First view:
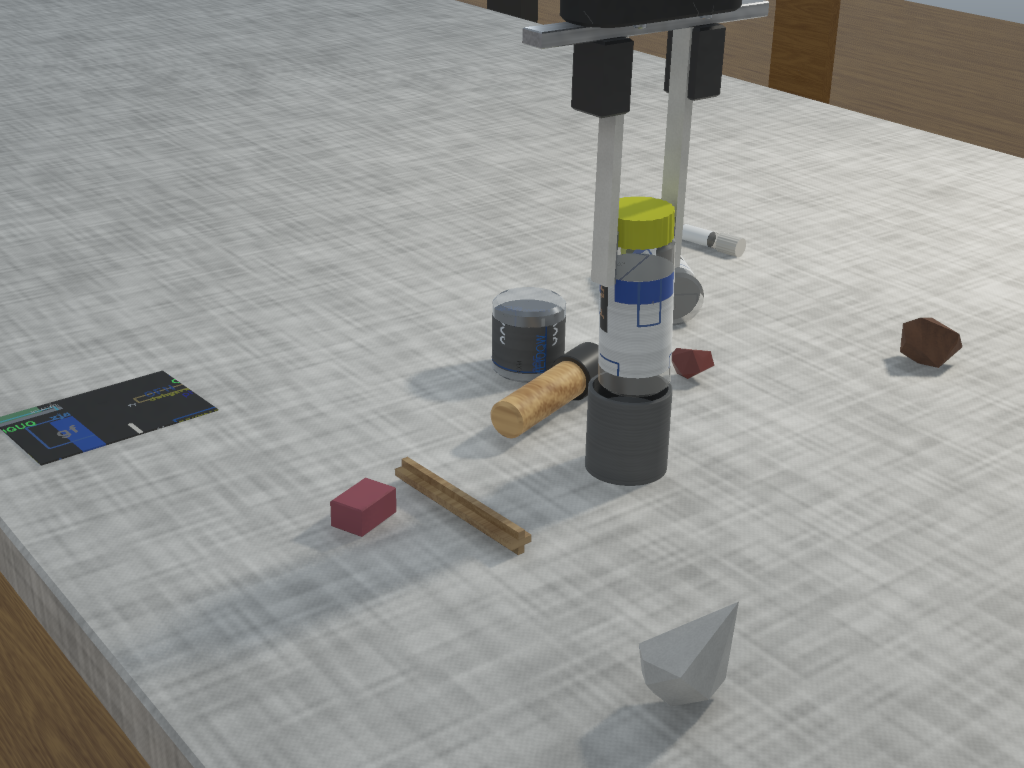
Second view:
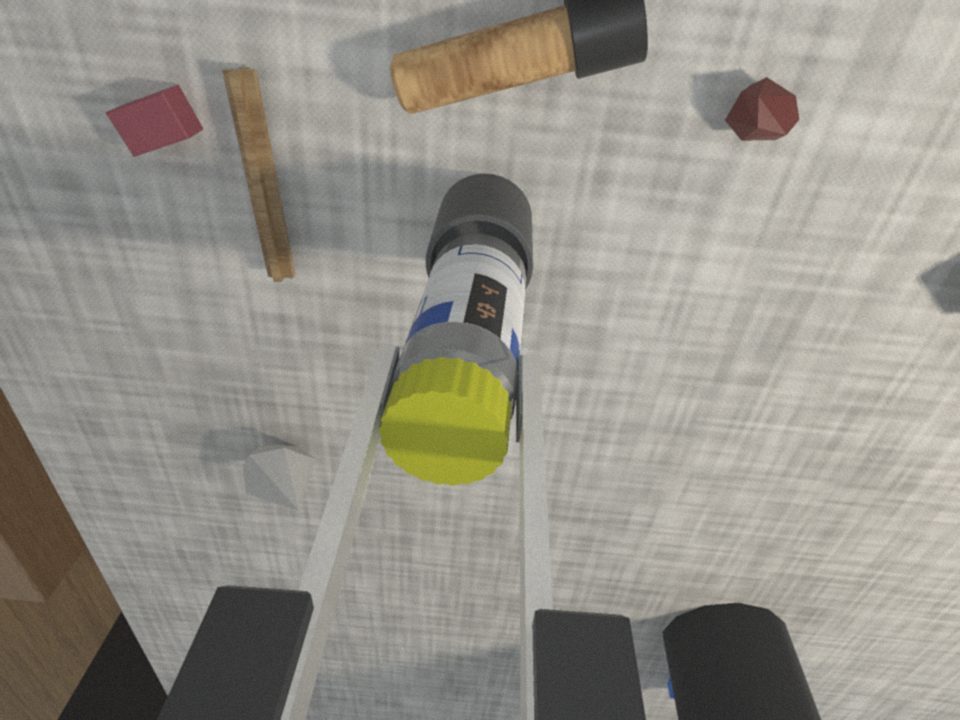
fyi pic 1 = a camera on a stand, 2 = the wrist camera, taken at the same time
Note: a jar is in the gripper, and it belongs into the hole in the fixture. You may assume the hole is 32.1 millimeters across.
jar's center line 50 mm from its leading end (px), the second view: [459, 366]
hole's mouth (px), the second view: [479, 266]
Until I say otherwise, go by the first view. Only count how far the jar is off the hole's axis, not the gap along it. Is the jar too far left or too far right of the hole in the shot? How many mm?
Right, 1.6 mm
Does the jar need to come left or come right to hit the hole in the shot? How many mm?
Left, 1.6 mm
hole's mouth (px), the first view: [630, 386]
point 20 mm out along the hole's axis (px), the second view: [474, 297]
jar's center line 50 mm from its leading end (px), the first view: [636, 273]
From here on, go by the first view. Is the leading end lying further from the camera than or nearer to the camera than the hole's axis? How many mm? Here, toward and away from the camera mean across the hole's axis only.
nearer, 0.9 mm
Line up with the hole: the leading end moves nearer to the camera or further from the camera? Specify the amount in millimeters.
further, 0.9 mm
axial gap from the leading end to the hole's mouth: 2.0 mm
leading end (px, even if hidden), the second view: [479, 274]
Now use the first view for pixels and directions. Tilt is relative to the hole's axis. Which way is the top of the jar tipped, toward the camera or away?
toward
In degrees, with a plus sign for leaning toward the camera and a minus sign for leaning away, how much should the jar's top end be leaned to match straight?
-2°
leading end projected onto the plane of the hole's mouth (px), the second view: [480, 271]
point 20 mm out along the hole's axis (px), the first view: [632, 342]
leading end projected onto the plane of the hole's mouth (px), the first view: [634, 387]
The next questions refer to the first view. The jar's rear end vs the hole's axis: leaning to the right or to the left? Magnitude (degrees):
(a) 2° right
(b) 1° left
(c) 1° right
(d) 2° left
d
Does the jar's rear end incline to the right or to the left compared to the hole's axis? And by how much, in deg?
left, 2°
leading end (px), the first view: [634, 382]
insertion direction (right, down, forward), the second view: [0.06, -0.60, 0.80]
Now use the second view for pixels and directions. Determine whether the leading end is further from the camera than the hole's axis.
yes
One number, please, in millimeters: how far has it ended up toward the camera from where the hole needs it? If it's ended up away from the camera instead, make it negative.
-1.7 mm
